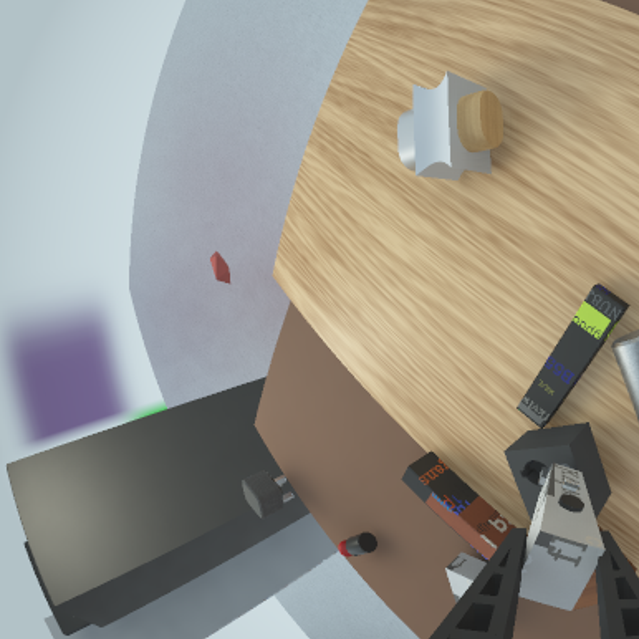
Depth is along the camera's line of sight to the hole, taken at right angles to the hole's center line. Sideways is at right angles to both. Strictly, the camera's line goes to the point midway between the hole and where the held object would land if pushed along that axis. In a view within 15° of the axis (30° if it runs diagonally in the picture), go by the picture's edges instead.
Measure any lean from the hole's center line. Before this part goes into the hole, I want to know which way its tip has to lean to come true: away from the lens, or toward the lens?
Toward the lens
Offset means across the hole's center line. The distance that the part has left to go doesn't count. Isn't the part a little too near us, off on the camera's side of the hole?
Yes
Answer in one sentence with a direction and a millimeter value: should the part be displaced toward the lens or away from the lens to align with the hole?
It should be displaced 10.3 mm away from the lens.
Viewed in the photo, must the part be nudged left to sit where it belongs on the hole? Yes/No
Yes
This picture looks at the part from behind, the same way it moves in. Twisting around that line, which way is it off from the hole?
Clockwise.
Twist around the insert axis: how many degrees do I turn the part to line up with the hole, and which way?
38°, counterclockwise
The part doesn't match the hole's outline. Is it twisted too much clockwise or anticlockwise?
clockwise
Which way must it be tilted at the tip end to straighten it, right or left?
right
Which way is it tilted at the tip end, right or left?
left
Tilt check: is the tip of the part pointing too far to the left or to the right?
left
